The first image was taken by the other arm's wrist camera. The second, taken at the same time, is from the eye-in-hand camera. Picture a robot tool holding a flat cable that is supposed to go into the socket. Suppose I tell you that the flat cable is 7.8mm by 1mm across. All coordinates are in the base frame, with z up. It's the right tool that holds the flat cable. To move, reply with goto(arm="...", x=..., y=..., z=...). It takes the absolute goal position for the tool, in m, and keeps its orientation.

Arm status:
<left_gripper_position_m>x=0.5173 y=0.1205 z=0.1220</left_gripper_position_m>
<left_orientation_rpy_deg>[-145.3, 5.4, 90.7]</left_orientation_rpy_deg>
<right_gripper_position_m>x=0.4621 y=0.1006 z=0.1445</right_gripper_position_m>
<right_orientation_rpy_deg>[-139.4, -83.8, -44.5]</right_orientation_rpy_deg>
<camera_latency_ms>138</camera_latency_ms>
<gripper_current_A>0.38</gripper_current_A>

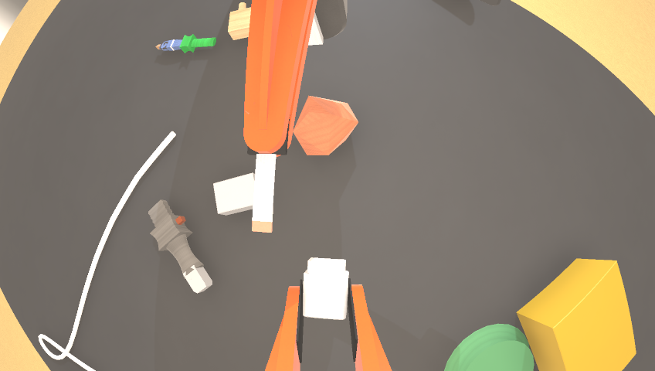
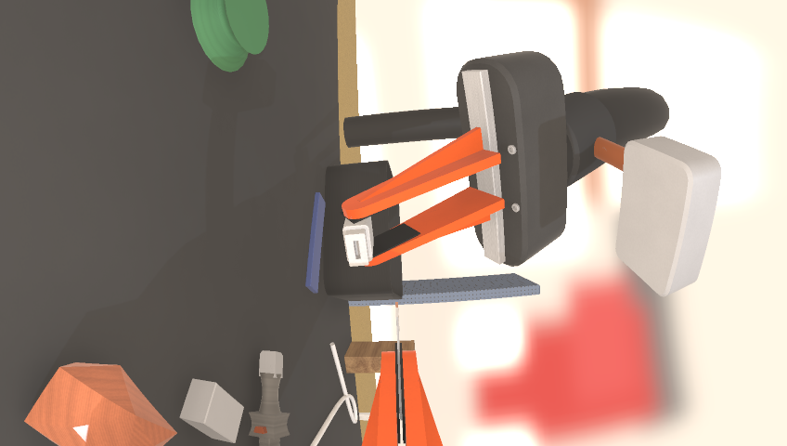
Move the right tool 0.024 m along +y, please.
goto(arm="right", x=0.4621, y=0.1246, z=0.1445)
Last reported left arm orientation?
[-145.3, 5.4, 90.7]
